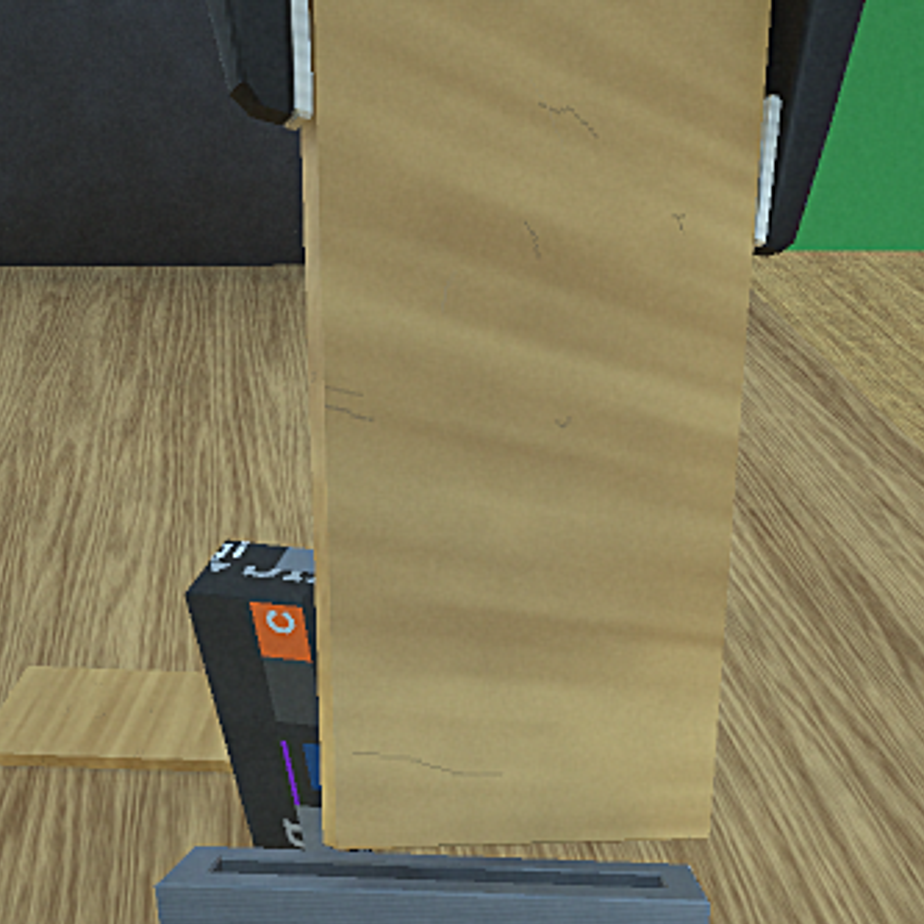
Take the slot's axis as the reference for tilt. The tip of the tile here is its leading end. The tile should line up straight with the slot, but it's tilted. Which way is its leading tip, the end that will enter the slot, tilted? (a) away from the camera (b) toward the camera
b
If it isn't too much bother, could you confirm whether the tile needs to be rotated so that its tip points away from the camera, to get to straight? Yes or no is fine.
Yes
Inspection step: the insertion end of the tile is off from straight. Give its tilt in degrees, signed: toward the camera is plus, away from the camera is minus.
9.3°
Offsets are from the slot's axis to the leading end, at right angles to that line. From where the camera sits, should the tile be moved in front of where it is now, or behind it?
in front
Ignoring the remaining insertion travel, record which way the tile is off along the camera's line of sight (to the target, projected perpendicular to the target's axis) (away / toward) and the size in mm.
Away, 5.8 mm
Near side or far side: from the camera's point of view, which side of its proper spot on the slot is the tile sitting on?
Far side
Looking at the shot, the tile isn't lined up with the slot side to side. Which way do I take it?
Left
